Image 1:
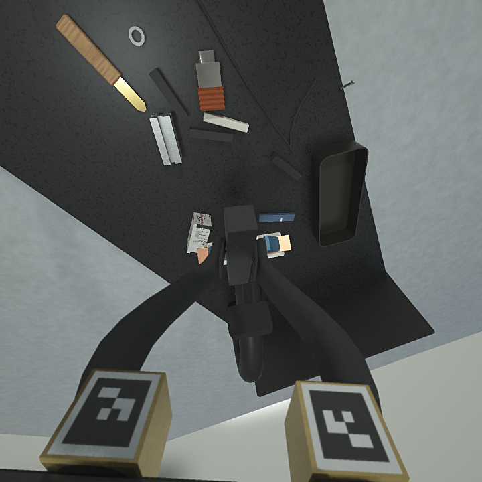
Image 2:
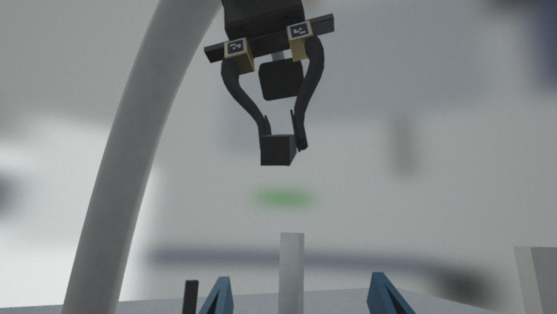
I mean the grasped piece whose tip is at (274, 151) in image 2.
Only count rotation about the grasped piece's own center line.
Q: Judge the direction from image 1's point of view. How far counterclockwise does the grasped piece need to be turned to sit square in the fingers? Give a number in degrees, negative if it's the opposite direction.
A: -12
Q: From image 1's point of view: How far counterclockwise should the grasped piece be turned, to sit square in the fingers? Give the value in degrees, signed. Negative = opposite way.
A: -12
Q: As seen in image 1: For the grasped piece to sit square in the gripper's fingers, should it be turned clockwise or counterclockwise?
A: Clockwise
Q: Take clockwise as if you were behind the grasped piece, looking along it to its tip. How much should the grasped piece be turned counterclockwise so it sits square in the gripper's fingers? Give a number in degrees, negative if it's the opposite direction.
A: -12
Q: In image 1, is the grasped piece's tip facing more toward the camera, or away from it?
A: Away
